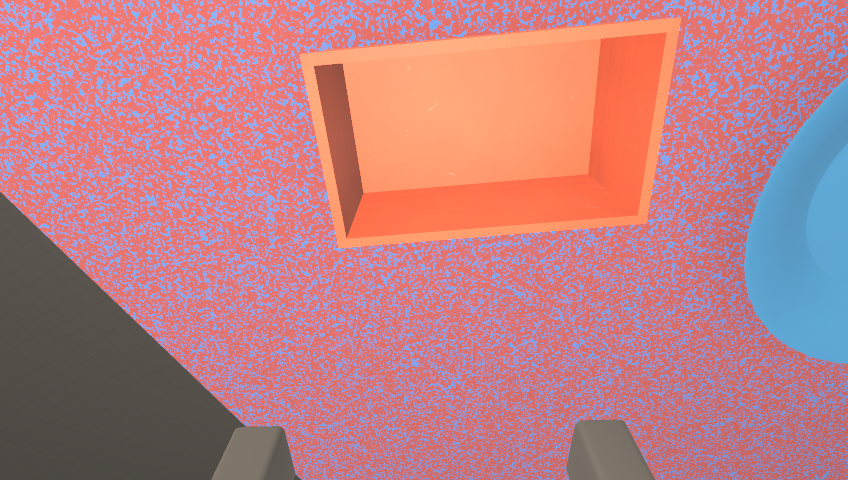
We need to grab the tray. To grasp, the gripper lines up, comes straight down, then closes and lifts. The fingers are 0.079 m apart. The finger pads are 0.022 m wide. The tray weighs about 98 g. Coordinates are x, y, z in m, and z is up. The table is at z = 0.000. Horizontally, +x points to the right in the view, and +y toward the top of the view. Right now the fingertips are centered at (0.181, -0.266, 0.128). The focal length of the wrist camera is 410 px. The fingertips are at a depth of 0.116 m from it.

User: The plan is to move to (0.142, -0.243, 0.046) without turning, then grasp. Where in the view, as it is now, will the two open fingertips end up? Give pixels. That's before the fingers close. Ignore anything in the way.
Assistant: (247, 246) and (427, 242)

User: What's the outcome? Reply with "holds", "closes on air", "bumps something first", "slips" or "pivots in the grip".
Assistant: bumps something first
